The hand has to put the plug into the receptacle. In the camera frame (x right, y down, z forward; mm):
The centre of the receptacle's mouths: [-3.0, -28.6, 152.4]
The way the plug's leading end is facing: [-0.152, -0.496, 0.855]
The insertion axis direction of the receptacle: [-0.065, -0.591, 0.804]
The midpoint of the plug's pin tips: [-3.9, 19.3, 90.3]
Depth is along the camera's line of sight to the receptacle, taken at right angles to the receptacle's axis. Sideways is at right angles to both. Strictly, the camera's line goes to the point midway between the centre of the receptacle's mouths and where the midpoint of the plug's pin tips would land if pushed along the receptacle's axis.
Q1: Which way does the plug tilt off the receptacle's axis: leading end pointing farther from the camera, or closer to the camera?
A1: farther
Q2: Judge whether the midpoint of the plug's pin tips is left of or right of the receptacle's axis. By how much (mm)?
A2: 6.0 mm left
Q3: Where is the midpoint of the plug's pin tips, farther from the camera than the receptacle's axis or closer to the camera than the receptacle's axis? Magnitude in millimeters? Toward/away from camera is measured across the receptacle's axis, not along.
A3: 1.5 mm farther
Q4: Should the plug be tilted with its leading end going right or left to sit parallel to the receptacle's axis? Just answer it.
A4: right
